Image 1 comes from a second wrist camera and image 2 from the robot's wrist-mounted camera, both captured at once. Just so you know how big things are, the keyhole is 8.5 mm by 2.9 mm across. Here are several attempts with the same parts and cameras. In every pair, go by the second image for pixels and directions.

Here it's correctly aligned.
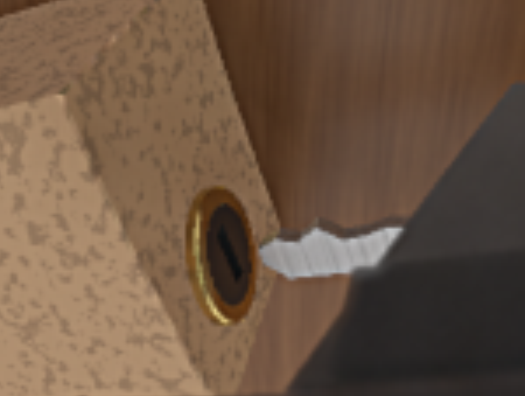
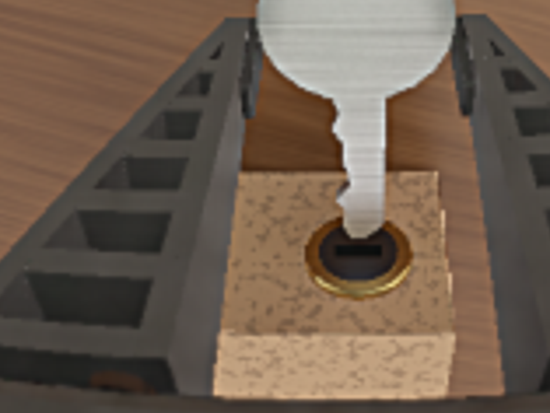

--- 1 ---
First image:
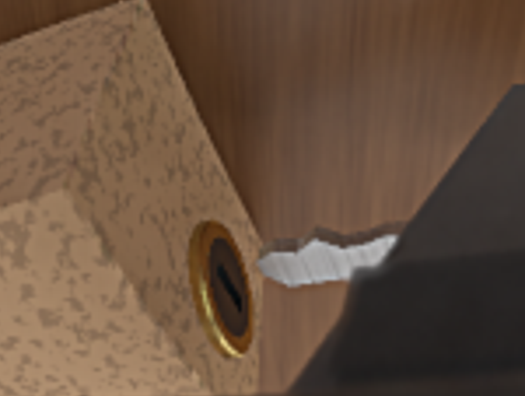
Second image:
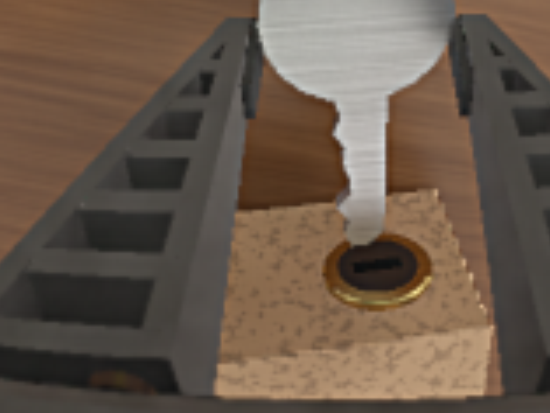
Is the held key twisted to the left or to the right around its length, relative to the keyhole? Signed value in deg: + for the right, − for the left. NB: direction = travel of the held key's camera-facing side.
-1.7
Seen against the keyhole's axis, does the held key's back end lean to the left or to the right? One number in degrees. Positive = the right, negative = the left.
1.2
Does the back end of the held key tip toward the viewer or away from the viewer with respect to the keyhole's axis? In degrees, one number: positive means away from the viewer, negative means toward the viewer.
-5.5
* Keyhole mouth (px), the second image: (377, 265)

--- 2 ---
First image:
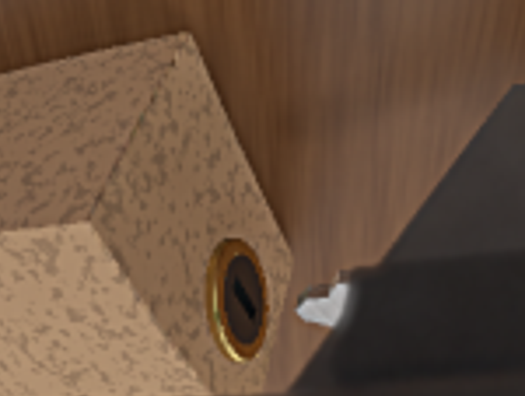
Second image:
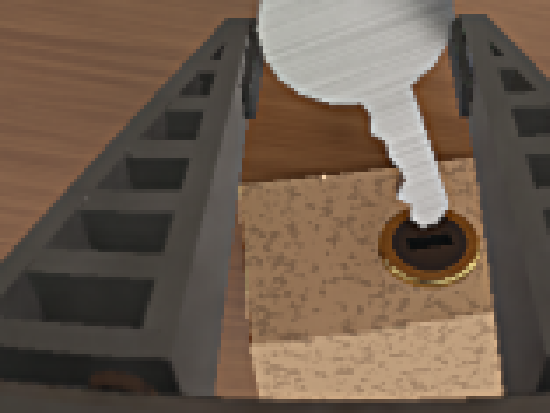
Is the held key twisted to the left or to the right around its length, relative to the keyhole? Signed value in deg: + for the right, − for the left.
1.0
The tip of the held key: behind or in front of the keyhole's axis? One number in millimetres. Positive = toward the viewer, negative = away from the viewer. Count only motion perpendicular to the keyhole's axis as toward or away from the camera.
4.4
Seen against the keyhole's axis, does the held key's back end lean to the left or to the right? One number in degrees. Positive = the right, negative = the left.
-16.0
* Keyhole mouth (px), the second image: (429, 241)

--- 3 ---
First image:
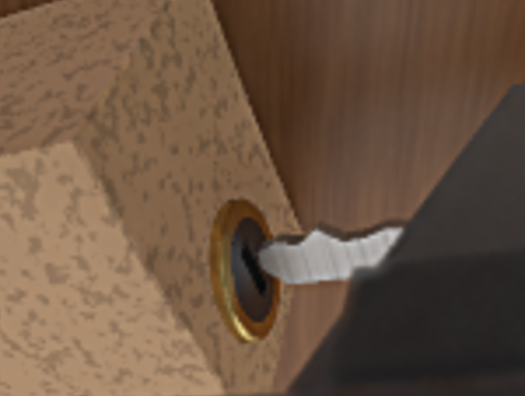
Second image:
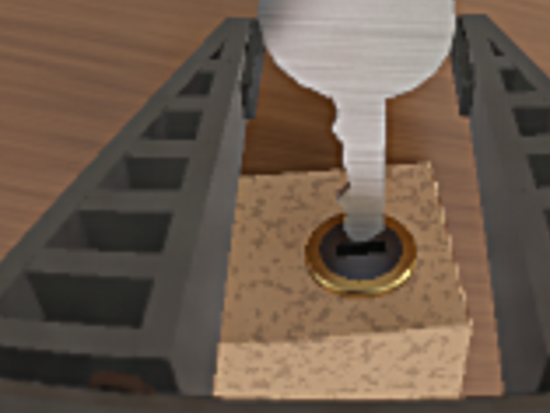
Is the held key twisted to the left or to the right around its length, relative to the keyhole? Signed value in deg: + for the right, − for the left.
-11.9
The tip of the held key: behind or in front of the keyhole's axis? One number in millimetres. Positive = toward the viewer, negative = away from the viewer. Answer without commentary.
-2.4
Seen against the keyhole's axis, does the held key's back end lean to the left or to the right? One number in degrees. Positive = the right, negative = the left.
-0.1
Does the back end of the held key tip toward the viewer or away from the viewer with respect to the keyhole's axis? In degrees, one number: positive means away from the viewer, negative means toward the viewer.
0.8
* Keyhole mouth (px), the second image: (361, 248)

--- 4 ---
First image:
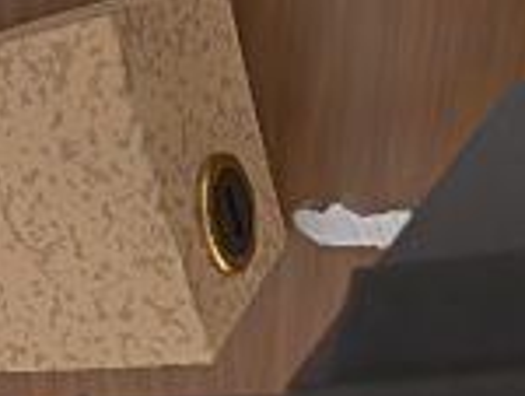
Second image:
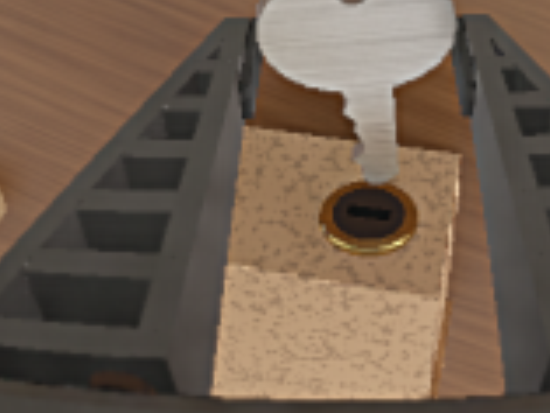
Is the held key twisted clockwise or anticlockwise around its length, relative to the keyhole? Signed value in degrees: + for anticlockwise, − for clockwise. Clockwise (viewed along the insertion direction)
13.8
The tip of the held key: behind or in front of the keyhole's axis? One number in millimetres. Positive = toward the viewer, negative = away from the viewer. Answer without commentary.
1.4
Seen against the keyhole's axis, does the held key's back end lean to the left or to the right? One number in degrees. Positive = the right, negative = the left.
-3.9
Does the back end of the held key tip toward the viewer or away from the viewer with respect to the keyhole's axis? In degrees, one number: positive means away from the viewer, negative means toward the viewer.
-17.9
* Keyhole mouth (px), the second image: (368, 213)
